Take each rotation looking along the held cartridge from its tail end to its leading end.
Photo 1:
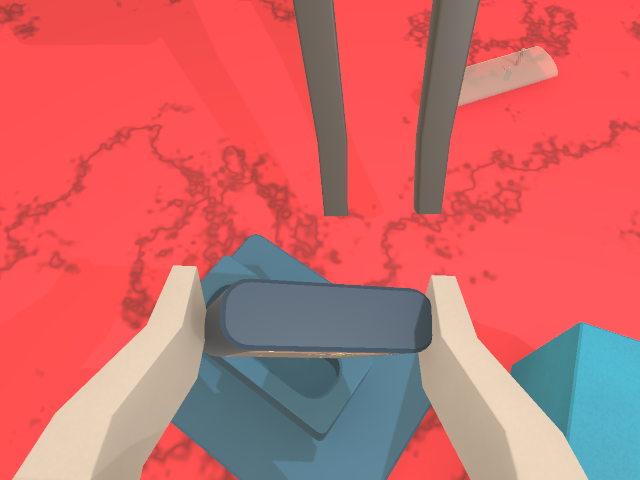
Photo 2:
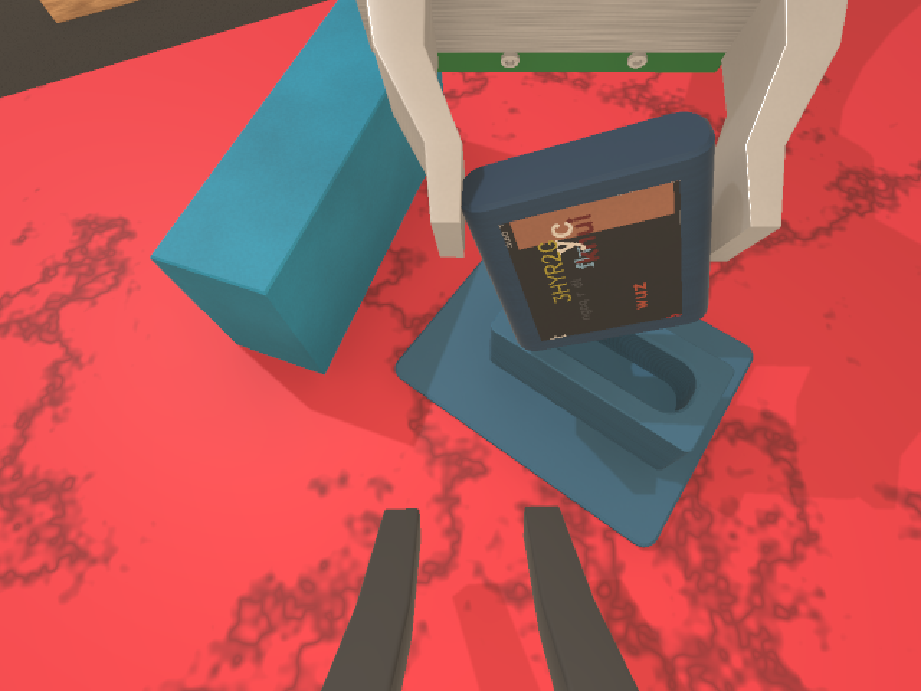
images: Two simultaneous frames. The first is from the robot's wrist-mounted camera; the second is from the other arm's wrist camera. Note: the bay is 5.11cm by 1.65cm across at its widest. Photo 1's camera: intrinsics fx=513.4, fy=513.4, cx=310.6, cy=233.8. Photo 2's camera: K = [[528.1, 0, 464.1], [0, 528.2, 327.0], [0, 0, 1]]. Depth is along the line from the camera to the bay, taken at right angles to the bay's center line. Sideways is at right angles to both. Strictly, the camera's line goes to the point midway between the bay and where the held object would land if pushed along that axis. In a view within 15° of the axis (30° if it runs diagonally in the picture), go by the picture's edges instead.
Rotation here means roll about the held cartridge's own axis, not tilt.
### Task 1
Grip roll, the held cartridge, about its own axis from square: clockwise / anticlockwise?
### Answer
Anticlockwise
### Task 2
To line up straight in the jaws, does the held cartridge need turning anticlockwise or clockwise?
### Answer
Clockwise
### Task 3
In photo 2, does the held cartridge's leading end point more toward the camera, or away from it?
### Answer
Away
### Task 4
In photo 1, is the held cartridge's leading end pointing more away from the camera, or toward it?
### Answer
Away
